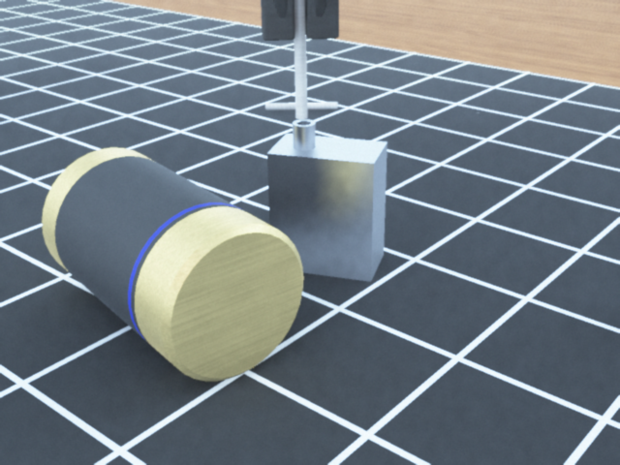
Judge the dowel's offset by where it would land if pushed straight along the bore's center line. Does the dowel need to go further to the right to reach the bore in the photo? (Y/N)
Y
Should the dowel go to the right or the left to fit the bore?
It should go to the right.
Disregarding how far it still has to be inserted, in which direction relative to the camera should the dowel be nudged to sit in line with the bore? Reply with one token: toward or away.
away
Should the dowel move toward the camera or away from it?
away
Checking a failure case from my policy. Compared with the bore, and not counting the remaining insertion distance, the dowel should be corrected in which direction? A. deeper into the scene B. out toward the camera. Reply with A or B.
A
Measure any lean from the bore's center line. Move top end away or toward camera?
toward
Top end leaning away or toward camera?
away
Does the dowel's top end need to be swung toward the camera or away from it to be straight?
The top end needs to be swung toward the camera.
